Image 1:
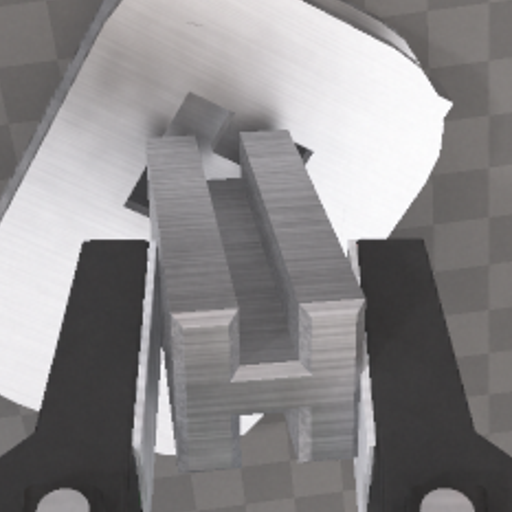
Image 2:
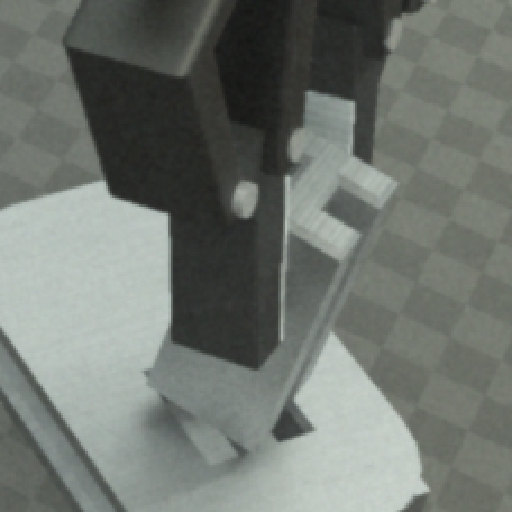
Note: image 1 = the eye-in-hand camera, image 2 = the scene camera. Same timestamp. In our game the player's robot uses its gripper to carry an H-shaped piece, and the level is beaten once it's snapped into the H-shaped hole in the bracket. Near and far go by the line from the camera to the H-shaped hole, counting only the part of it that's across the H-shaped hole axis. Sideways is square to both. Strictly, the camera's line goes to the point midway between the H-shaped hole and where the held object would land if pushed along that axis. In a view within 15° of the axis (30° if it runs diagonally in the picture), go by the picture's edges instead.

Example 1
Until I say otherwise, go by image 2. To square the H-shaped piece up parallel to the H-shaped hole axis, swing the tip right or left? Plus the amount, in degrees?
Right, 3 degrees
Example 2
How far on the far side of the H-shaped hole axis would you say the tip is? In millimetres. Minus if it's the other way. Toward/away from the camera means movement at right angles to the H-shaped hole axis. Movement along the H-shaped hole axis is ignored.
0
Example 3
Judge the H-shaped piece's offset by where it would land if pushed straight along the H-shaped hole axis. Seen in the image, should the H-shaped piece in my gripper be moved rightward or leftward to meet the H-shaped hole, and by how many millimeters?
Rightward, 1 mm
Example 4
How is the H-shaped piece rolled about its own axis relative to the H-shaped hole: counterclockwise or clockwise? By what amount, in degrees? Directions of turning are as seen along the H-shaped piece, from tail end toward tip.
Counterclockwise, 30 degrees
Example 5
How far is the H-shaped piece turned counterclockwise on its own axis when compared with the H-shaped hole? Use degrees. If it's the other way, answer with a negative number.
+30
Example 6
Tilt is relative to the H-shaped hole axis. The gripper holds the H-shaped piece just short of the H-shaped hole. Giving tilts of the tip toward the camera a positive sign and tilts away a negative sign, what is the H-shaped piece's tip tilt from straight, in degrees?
-4°
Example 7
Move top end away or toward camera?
away
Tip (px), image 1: (218, 195)
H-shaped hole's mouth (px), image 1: (218, 179)
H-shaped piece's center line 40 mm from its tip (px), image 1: (260, 354)
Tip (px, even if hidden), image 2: (226, 384)
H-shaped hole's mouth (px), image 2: (228, 400)
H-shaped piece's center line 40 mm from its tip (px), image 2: (298, 215)
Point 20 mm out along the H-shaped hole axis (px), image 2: (257, 310)
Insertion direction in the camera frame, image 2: [-0.09, 0.78, 0.62]
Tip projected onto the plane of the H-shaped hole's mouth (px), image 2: (222, 396)
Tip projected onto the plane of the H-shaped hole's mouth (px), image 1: (216, 186)
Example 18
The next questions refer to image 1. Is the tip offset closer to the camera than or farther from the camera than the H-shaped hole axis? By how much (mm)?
Farther, 1 mm
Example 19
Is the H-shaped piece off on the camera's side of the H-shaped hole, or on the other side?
the other side
